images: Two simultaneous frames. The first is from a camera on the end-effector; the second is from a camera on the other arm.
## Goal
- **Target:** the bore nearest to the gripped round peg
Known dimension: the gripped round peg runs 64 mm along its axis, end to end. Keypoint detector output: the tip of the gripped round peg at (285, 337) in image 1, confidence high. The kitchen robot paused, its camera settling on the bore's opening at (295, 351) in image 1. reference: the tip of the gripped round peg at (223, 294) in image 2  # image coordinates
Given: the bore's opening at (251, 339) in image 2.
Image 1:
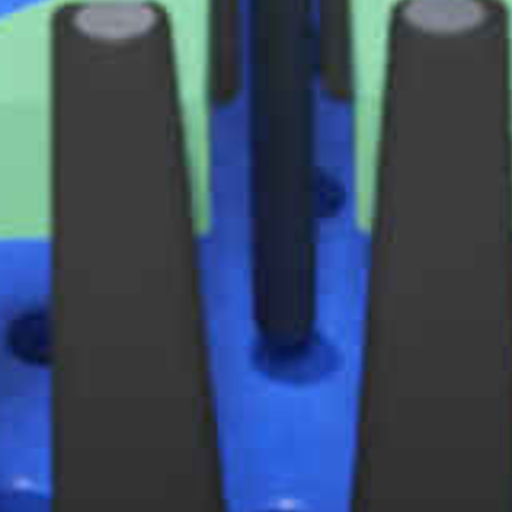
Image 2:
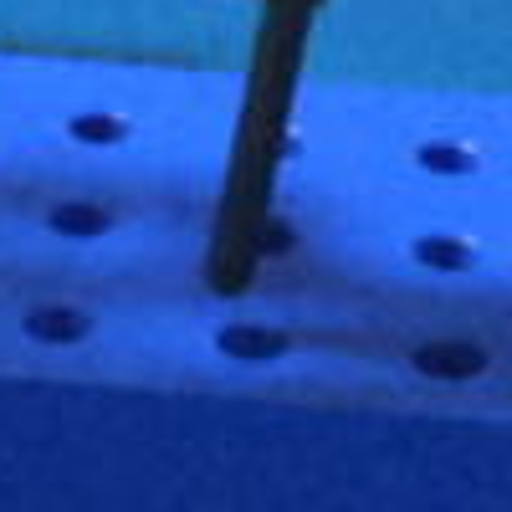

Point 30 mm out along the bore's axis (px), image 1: (318, 57)
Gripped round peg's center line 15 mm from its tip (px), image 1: (282, 175)
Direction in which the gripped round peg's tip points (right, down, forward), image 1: [0.01, 0.90, 0.44]
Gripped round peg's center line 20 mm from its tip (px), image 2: (263, 119)
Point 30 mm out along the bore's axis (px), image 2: (268, 80)
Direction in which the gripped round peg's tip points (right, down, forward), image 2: [-0.18, 0.92, 0.33]
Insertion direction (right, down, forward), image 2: [-0.04, 0.92, 0.40]
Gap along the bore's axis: 4.5 mm
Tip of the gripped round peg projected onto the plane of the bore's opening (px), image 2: (221, 331)
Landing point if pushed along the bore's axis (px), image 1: (282, 377)
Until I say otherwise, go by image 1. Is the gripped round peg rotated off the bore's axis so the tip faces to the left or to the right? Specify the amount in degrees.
4° right
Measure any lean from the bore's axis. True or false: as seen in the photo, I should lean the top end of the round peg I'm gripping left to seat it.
False
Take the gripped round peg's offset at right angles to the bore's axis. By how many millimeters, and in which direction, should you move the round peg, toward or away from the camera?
3.1 mm away from the camera
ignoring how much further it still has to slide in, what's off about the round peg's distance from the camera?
it's too close
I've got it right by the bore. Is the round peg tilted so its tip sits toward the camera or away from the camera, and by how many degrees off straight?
Tip toward the camera, 8°
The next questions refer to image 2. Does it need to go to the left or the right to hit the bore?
right
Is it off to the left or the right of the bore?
left
